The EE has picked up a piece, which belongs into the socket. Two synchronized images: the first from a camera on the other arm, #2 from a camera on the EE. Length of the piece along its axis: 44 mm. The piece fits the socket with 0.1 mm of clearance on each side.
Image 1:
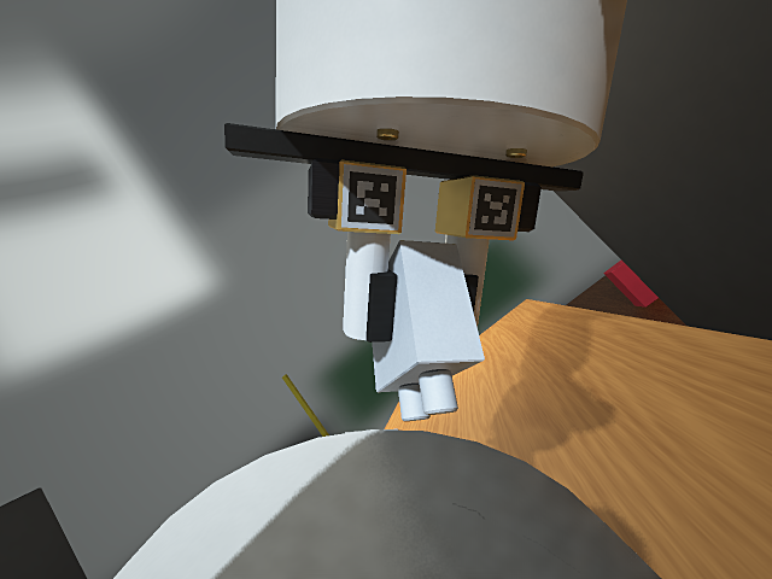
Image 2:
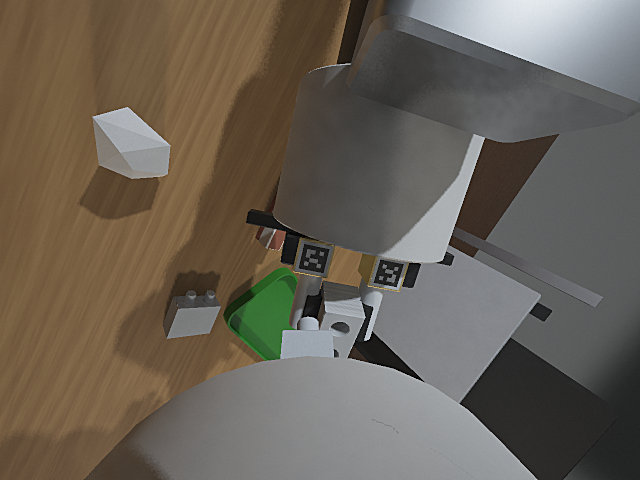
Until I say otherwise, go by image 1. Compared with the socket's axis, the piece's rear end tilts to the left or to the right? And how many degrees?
left, 3.2°
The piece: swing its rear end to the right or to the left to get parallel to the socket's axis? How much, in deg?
right, 3.2°
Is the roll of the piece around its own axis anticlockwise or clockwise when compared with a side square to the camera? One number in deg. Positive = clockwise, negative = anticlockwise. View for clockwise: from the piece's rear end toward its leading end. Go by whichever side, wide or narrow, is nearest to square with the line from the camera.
-22.6
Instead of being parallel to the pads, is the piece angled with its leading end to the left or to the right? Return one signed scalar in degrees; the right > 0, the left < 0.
-1.3
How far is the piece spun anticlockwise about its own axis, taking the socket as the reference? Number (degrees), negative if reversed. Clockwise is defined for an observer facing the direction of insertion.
13.3
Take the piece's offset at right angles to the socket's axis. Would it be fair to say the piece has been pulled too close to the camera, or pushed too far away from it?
pulled
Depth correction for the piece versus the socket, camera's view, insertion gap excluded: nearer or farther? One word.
farther
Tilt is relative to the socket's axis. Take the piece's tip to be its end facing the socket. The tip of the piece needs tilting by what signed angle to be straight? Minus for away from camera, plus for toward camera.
-10.5°
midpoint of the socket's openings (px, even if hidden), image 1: (372, 440)
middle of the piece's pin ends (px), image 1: (427, 416)
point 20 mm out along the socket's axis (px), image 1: (369, 370)
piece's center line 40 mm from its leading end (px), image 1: (408, 286)
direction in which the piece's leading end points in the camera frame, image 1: [0.10, 0.88, -0.46]
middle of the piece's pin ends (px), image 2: (308, 334)
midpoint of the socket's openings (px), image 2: (334, 342)
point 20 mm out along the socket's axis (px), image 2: (338, 382)
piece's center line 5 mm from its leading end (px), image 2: (307, 345)
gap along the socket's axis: 6.8 mm
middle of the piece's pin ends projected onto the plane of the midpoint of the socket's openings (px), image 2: (308, 321)
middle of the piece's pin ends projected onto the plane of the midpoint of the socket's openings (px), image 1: (430, 444)
